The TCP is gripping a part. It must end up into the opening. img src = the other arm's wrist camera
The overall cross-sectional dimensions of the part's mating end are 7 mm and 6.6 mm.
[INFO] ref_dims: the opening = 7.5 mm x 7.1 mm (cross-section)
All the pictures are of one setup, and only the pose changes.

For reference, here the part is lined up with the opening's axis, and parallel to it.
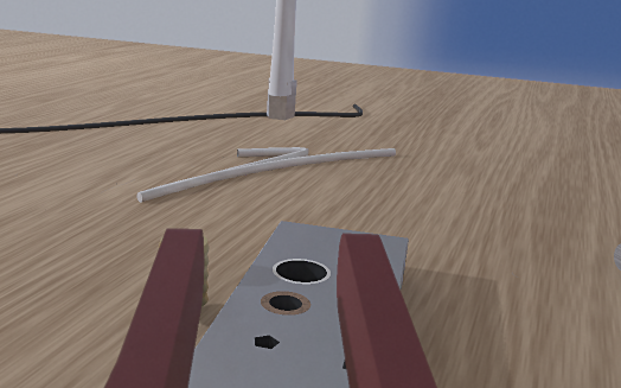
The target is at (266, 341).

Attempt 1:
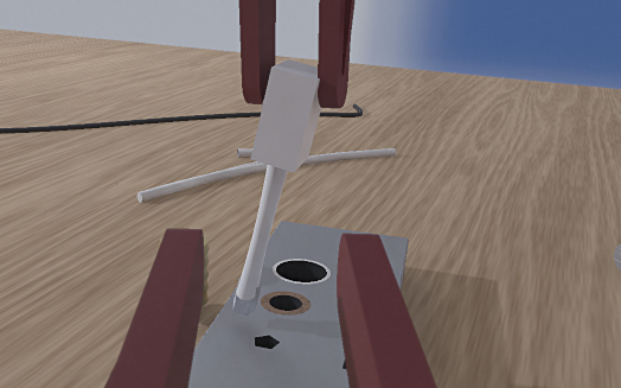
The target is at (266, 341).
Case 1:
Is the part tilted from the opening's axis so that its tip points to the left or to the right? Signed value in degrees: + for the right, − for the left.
-10
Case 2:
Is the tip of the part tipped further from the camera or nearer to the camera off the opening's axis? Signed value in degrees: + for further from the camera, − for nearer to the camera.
2
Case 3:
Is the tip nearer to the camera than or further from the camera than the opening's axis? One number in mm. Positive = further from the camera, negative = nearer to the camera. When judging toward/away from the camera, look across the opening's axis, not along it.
10.7
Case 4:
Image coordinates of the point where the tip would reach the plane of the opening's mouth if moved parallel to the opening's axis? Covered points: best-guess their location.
(242, 321)

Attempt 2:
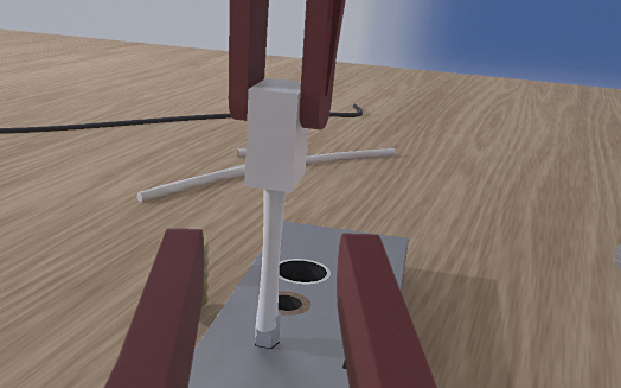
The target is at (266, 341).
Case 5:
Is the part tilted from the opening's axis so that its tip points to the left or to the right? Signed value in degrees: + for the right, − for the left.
0
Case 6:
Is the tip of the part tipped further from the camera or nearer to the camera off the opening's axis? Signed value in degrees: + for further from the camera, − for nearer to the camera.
0
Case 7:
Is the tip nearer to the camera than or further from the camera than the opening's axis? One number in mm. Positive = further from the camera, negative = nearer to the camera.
-0.2
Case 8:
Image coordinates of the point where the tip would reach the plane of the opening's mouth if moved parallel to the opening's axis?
(265, 342)
